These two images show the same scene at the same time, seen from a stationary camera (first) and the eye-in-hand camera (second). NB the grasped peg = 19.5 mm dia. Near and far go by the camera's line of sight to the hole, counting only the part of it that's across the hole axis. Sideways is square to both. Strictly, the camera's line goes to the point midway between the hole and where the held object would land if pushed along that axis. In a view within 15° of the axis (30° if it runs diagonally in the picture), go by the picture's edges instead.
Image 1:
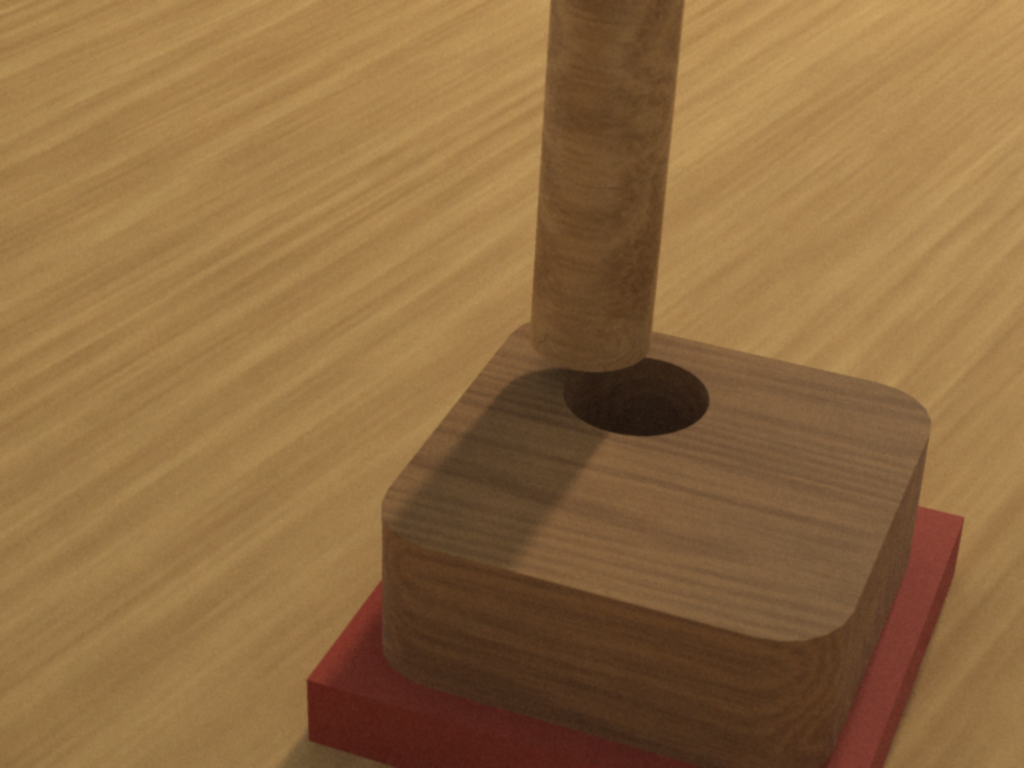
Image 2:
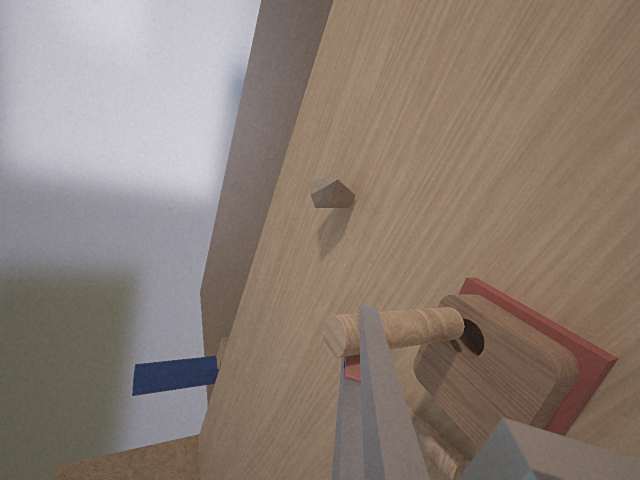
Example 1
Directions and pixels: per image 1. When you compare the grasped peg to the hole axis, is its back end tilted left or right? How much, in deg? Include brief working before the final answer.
Leading end at (590, 338)
50 mm back along its center line: (613, 51)
If it were straight, that would be at (606, 49)
The difference has a component of 6.7 px right
At about 6.79 px/mm, that's 6.7 / 6.79 = 1.0 mm
Its back end leans asin(1.0 / 50) = 1° that way, so its leading end points left
So: 1° right
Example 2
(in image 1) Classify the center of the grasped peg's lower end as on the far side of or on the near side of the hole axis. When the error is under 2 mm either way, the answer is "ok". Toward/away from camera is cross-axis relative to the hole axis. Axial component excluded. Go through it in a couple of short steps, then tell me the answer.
Image 1: leading end at (590, 338), hole at (636, 395)
Image 2: leading end at (449, 323), hole at (465, 338)
Let g be the gap along the axis, d the offset away from image 1's camera, and s the offset to the right in image 1
s ≈ -7.9 mm
In image 1 it looks 8.5 mm out along the axis: 0.84 g + 0.54 d + 0.01 s = 8.5
In image 2 it looks -9.7 mm across the axis (down is positive): -0.89 d + 0.46 s = -9.7
Solving: g = 5.8 mm, d = 6.8 mm
So: far side
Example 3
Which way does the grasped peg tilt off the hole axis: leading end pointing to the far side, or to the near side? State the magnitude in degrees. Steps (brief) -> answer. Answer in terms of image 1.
Leading end at (590, 338)
50 mm back along its center line: (613, 51)
If it were straight, that would be at (606, 49)
The difference has a component of 1.3 px to the near side
At about 2.74 px/mm, that's 1.3 / 2.74 = 0.5 mm
Its back end leans asin(0.5 / 50) = 1° that way, so its leading end points to the far side
So: 1° to the far side
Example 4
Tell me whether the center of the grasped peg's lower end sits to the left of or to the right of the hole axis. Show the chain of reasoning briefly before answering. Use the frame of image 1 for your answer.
Leading end at (590, 338), hole at (636, 395)
Gap along the axis ≈ 5.7 mm
Pushed straight in, it lands at (588, 369)
Its miss has a component of 49.1 px left
Scale that way ≈ 6.25 px/mm
Offset = 49.1 / 6.25 = 7.9 mm
So: left
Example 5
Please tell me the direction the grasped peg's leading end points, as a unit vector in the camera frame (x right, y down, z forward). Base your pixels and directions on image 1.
[-0.05, 0.83, 0.55]
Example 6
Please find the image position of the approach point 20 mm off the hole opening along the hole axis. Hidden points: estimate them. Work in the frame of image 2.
(443, 340)
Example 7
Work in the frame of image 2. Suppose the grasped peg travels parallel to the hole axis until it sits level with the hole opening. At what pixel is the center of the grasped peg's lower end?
(455, 322)
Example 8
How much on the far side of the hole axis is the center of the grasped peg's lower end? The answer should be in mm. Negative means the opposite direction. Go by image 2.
4.1
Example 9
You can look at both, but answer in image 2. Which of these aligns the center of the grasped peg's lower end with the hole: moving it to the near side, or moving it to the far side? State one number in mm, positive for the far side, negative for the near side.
-4.1
